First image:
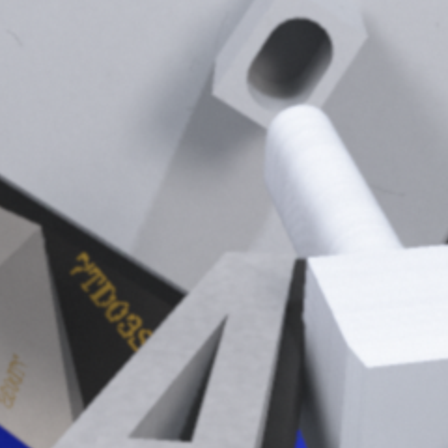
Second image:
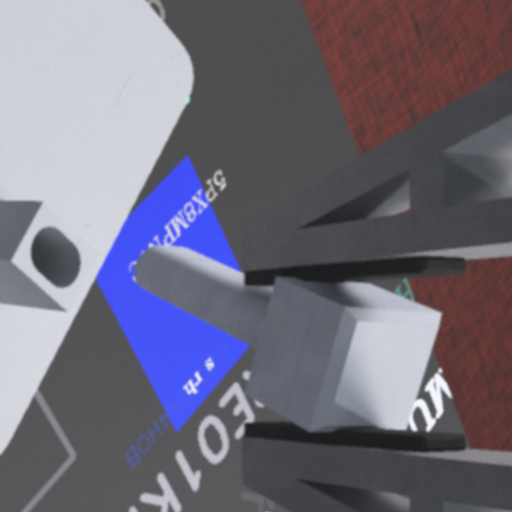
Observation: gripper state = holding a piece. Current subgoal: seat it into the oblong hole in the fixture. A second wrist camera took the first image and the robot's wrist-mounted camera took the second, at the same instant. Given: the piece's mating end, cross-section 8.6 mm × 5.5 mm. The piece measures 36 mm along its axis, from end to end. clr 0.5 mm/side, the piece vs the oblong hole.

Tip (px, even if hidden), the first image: (296, 151)
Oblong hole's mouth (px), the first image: (289, 65)
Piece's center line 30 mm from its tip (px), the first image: (411, 373)
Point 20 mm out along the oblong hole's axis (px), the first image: (294, 124)
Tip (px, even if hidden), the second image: (162, 267)
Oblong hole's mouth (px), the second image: (56, 257)
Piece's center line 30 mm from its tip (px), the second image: (339, 354)
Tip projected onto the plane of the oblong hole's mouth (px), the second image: (44, 258)
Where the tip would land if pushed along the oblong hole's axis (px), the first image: (291, 86)
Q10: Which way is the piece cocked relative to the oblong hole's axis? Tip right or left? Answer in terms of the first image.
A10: Left
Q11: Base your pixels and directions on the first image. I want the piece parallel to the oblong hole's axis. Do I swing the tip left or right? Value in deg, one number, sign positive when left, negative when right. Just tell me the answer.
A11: -13
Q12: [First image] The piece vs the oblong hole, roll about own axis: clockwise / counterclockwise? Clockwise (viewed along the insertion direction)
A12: Counterclockwise
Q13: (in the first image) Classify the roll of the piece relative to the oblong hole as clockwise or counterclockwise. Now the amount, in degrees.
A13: Counterclockwise, 31°
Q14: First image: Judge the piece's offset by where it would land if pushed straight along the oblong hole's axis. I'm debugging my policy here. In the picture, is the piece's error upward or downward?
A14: Downward
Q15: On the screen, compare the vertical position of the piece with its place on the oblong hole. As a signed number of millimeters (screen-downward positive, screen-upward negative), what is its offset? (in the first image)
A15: +2 mm
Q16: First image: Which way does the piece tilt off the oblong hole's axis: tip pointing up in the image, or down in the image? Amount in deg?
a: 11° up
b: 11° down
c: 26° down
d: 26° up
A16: a
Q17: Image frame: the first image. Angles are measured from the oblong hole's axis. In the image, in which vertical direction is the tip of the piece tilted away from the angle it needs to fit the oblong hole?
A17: Up
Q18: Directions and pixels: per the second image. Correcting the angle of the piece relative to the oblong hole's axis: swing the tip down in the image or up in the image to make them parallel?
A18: Down
